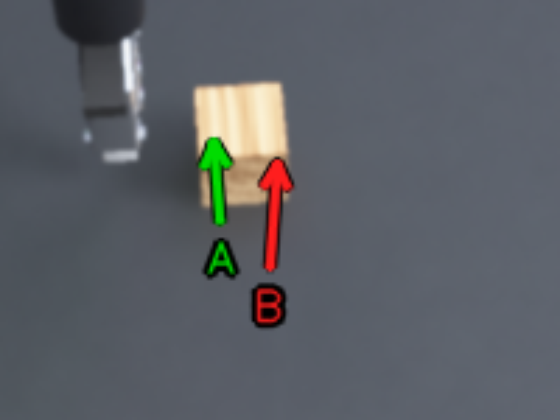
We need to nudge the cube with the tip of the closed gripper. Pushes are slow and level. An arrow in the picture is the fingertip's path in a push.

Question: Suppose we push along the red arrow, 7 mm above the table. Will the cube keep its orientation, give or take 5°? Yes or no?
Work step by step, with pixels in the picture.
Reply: The push goes from [270, 266] to [277, 163].
In the picture, it goes mostly up.
The center of mass is at [241, 145]. Projected to the push's height, it's at [241, 156].
The push's line passes right of the center of mass.
Pushing up, right of the center of mass, turns it counterclockwise.
Answer: No
